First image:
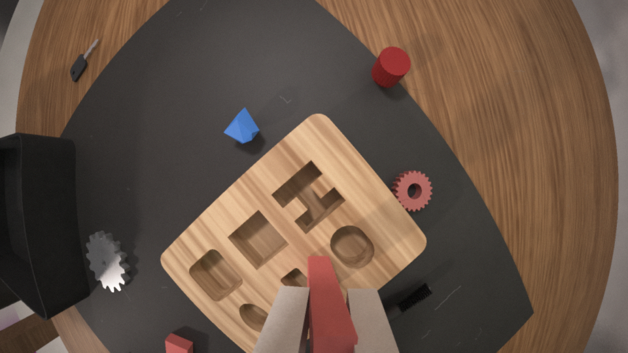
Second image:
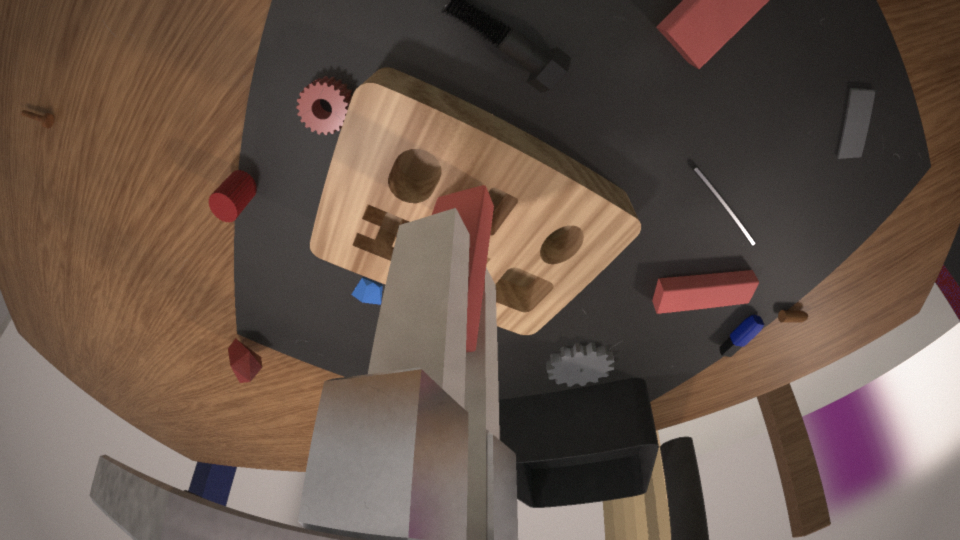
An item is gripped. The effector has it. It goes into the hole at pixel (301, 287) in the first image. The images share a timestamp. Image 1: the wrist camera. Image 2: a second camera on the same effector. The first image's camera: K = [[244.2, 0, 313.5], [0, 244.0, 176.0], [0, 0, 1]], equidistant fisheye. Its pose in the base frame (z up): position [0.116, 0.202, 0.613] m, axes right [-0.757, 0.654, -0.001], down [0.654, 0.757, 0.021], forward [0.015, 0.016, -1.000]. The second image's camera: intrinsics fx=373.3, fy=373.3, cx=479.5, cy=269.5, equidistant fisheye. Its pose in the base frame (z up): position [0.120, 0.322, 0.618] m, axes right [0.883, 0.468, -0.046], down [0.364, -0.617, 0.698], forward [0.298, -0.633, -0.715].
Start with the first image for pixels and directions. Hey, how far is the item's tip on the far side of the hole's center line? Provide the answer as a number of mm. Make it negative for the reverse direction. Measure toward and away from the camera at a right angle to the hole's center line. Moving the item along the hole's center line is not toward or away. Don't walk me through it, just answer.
-8.7
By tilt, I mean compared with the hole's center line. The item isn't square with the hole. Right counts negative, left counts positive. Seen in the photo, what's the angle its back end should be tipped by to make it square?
3°
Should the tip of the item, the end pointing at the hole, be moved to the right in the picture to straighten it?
Yes
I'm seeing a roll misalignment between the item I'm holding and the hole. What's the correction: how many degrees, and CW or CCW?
42° CCW
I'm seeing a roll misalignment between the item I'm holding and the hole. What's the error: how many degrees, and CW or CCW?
42° CW
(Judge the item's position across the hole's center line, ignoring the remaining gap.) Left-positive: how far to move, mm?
8.3 mm
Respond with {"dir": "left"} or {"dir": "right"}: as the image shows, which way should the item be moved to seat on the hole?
{"dir": "left"}
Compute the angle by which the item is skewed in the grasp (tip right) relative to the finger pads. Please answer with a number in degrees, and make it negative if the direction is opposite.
-6
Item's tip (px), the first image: (318, 274)
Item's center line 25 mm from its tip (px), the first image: (321, 296)
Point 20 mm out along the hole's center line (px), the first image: (299, 306)
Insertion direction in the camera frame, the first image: [0.00, -0.02, 1.00]
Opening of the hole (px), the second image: (492, 212)
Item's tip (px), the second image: (465, 202)
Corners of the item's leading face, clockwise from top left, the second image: (436, 197), (485, 184), (494, 208), (446, 219)
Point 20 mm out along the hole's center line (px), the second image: (491, 244)
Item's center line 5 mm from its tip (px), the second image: (463, 209)
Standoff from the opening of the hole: 0.8 mm
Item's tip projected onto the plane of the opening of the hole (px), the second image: (465, 201)
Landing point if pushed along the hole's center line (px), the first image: (318, 273)
